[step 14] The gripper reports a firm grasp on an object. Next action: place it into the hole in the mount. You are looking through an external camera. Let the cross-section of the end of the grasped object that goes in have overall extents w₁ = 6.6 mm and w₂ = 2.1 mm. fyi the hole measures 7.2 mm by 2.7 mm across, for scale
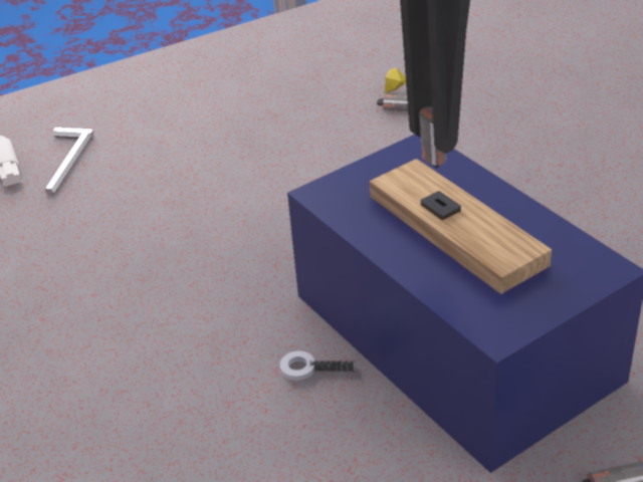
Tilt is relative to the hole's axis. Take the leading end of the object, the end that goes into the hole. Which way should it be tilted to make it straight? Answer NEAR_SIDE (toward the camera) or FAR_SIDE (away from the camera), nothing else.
NEAR_SIDE
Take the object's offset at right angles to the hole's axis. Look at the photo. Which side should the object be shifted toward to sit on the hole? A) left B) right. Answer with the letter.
B
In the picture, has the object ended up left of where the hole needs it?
Yes
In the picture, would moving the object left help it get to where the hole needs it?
No
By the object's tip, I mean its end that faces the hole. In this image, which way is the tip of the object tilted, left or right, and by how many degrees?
Right, 2 degrees
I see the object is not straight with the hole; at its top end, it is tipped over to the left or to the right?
It is tipped to the left.
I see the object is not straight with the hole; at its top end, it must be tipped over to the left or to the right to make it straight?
It must be tipped to the right.
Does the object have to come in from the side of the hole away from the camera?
No
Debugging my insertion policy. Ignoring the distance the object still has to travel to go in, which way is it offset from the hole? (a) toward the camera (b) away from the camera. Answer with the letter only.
a
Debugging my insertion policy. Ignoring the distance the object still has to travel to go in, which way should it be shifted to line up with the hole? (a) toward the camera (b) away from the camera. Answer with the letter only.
b
